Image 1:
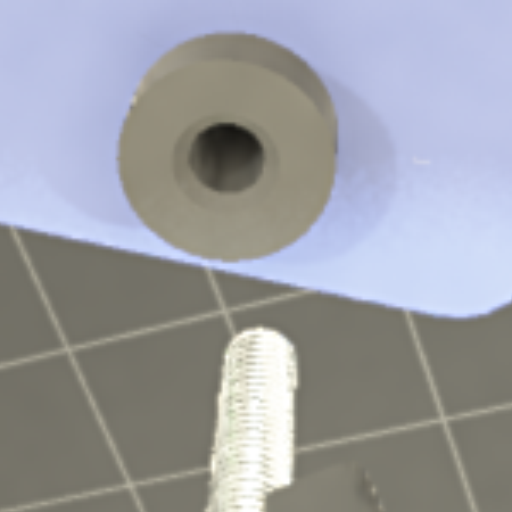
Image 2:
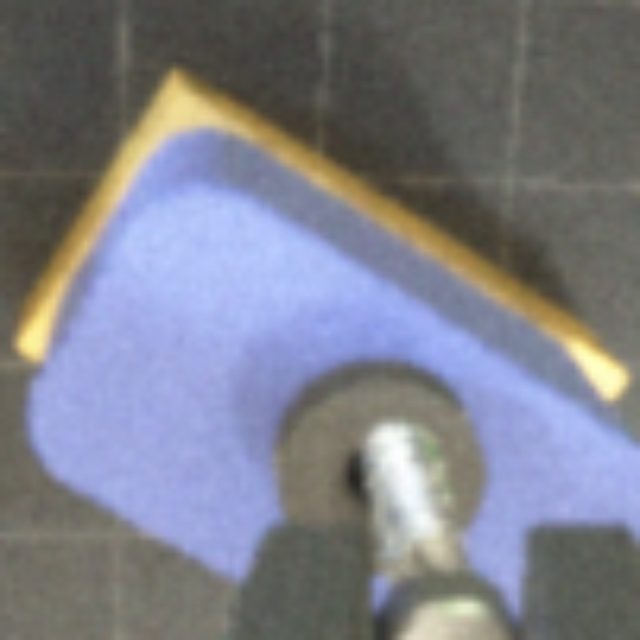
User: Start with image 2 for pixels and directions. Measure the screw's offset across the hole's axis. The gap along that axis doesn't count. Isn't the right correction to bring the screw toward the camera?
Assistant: No
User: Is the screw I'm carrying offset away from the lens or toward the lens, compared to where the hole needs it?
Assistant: It's offset toward the lens.
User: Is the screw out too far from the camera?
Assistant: No
